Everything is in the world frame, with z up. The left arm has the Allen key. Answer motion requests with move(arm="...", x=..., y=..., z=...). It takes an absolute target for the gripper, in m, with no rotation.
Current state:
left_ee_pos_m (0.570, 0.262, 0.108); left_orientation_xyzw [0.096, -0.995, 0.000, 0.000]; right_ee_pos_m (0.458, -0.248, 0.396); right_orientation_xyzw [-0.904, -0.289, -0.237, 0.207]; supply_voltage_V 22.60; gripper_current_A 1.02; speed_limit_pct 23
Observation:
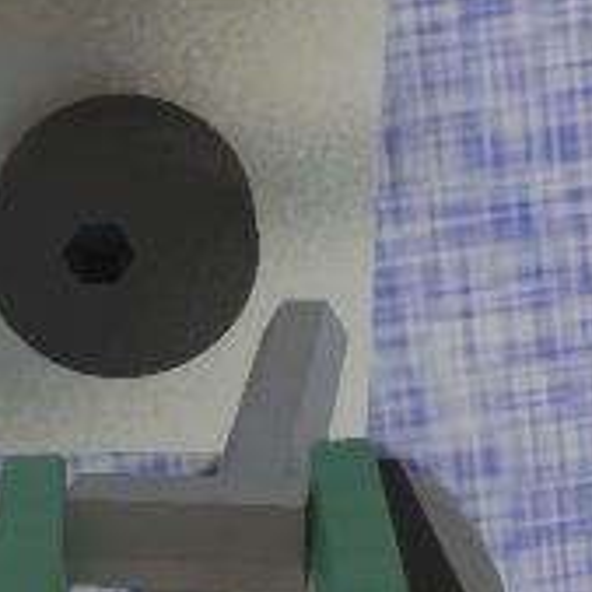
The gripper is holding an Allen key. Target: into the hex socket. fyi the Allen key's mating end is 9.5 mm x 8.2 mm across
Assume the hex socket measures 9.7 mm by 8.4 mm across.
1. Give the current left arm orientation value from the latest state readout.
[0.096, -0.995, 0.000, 0.000]

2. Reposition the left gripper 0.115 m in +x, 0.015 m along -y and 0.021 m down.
move(arm="left", x=0.685, y=0.247, z=0.087)
